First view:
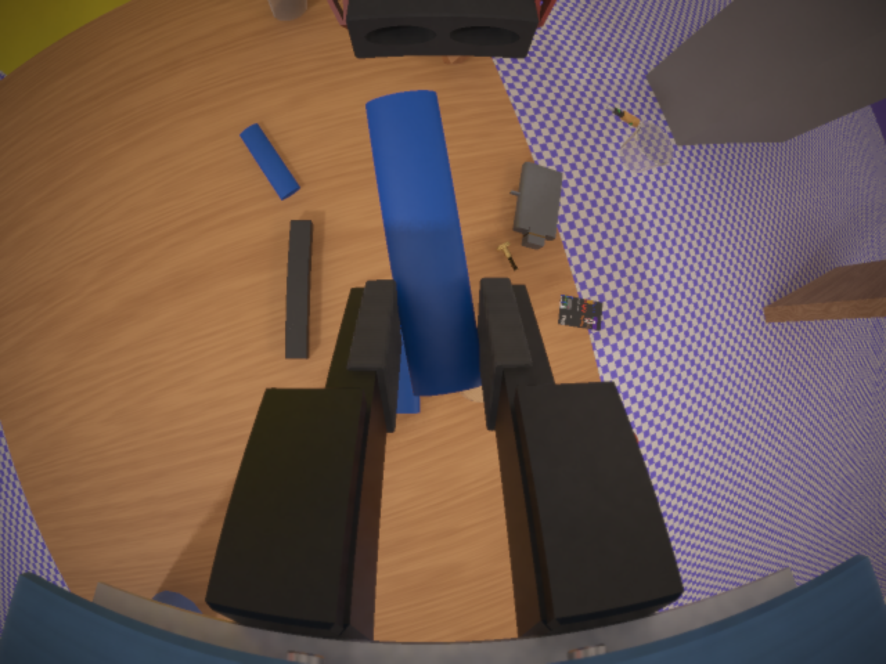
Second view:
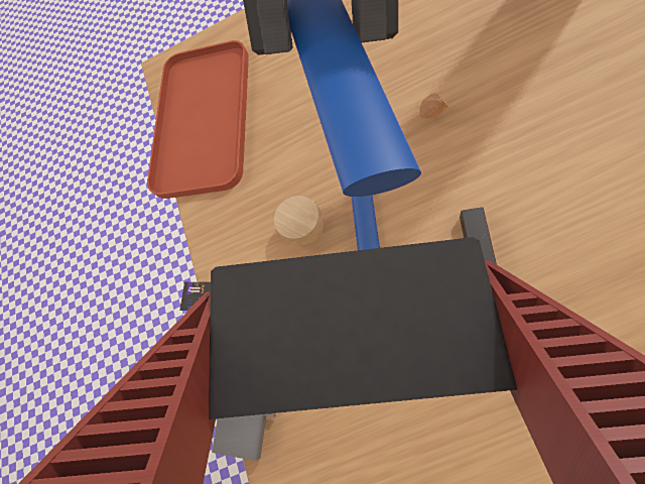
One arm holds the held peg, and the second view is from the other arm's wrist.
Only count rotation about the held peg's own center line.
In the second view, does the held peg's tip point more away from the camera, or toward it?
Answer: toward
